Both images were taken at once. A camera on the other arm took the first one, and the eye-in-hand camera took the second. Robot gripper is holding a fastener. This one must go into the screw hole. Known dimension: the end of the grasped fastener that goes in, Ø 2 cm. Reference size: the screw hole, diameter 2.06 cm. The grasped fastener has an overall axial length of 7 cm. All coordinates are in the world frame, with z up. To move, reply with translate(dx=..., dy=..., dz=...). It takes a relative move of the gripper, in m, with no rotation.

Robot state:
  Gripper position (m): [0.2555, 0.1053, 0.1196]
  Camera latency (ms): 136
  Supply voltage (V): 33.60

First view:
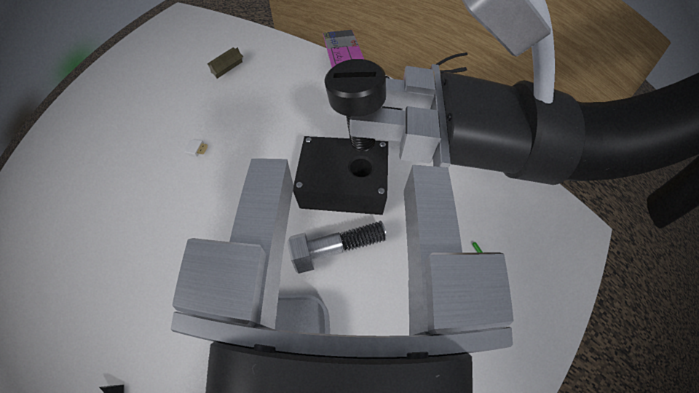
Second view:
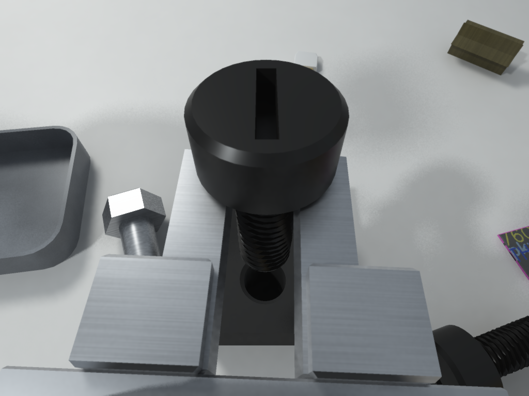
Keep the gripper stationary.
translate(dx=0.0000, dy=0.0000, dz=0.0000)
